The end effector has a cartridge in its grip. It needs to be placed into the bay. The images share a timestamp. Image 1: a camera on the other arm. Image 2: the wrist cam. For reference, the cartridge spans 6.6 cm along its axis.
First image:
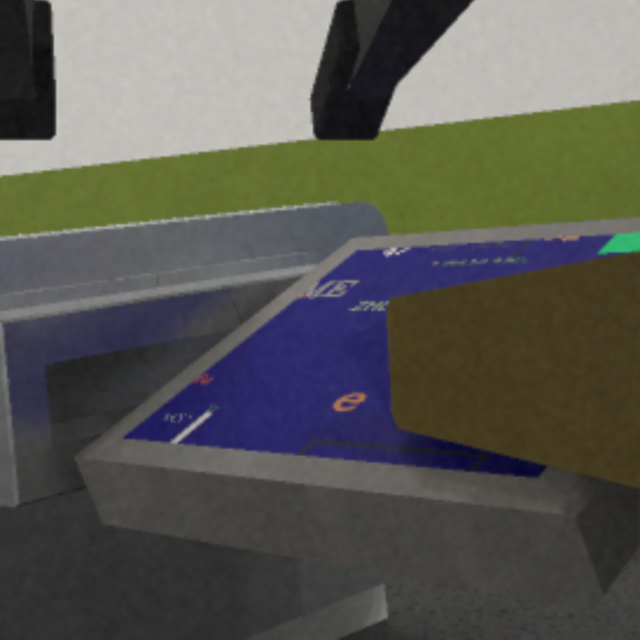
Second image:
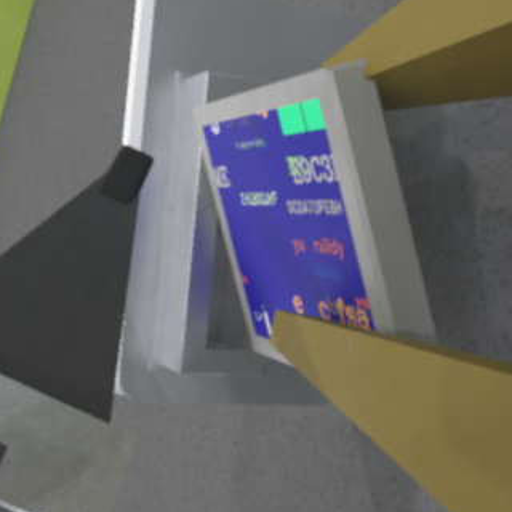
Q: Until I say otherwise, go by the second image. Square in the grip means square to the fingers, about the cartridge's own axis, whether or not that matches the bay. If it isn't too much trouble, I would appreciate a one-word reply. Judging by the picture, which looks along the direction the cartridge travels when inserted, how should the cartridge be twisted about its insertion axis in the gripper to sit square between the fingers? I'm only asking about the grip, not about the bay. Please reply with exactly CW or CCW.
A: CW
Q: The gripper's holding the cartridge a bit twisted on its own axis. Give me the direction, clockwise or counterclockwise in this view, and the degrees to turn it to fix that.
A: Clockwise, 27.5°
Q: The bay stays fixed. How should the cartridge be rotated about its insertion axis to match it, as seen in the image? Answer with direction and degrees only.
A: clockwise 21.1 degrees
